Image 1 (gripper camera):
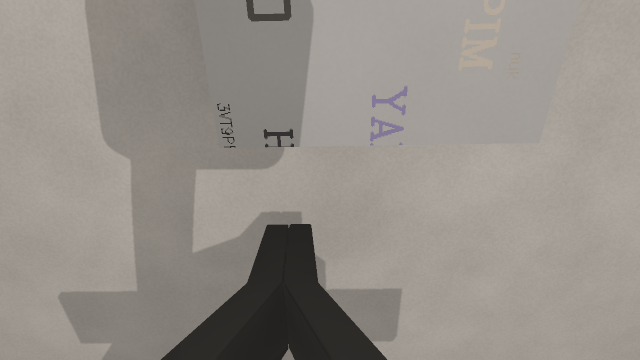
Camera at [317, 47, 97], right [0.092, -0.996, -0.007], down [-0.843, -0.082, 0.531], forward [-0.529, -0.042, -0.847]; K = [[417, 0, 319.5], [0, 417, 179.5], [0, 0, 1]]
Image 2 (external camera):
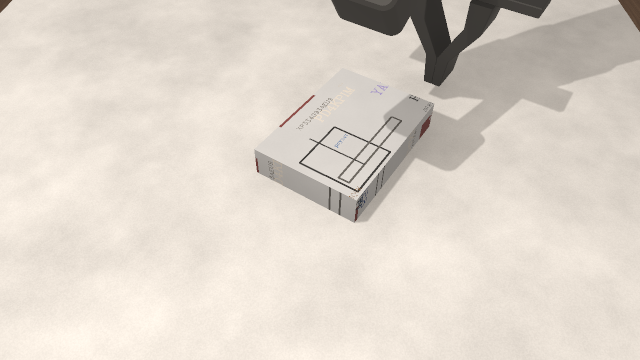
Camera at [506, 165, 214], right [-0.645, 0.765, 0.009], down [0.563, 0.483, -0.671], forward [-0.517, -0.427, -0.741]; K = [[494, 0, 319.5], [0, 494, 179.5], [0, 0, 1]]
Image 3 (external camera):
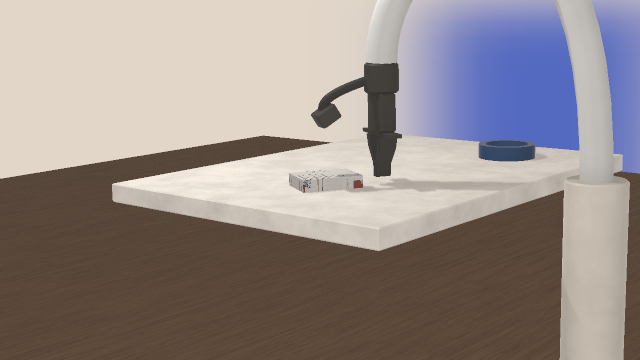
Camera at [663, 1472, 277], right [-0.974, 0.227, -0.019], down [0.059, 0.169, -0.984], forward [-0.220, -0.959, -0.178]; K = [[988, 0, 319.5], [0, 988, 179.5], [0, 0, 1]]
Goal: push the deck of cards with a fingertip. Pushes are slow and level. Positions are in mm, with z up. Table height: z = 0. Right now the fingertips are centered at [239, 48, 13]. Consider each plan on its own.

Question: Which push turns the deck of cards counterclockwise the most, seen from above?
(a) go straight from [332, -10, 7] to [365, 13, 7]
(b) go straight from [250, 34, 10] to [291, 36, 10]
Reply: (a)

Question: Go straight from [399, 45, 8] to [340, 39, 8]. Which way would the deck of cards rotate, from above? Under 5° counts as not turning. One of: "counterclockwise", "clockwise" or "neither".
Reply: neither

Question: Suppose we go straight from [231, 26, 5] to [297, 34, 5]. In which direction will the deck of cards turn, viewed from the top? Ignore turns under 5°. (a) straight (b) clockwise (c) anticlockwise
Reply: a
